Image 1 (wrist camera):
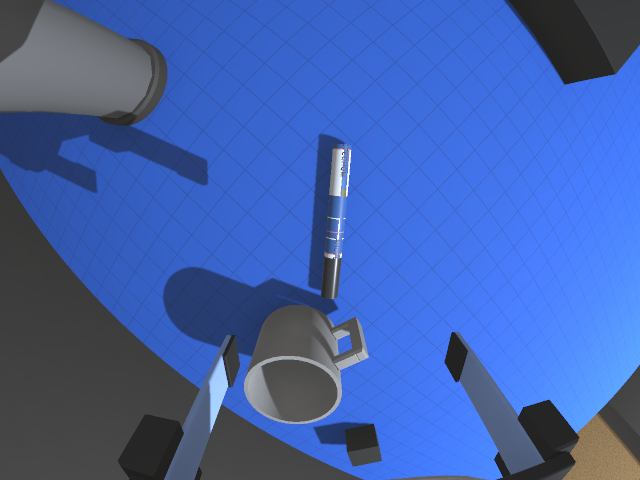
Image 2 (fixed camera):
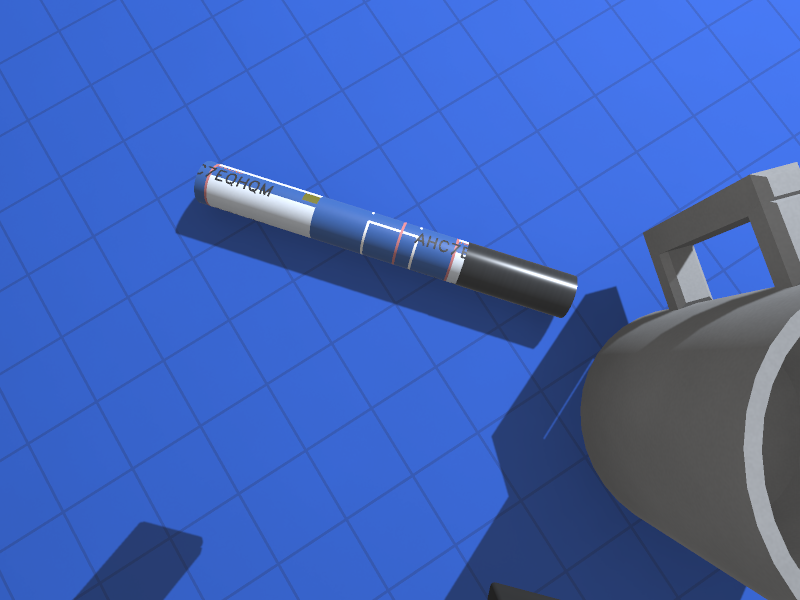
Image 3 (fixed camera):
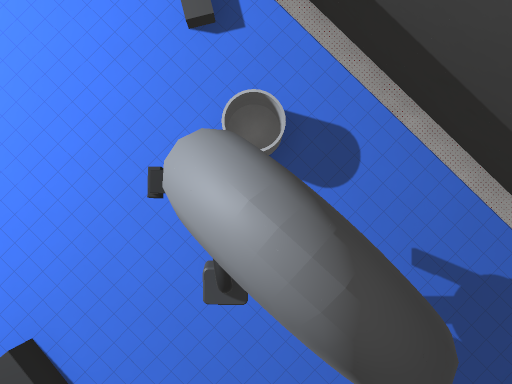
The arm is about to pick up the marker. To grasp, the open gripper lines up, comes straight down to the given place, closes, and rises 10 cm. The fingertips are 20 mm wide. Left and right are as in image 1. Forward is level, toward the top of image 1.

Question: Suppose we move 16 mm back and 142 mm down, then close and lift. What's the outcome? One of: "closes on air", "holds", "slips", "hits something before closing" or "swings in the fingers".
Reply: holds
